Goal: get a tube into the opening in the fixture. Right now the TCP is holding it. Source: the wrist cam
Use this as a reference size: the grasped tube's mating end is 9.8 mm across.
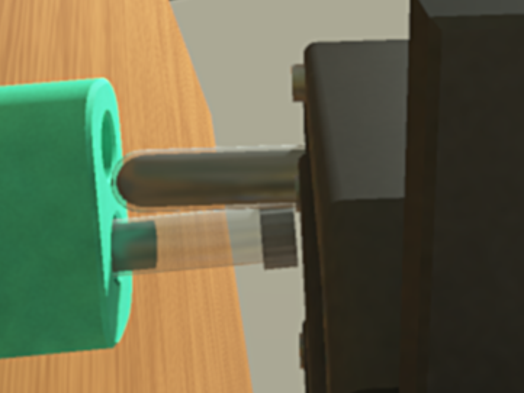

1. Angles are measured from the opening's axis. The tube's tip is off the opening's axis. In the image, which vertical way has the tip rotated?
Up
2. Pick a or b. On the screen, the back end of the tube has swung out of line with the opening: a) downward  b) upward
a
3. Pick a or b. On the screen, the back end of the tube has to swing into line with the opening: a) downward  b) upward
b
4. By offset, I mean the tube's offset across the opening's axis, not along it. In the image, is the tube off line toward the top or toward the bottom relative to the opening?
Toward the bottom
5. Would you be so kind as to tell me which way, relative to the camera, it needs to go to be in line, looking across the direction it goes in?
Away from the camera
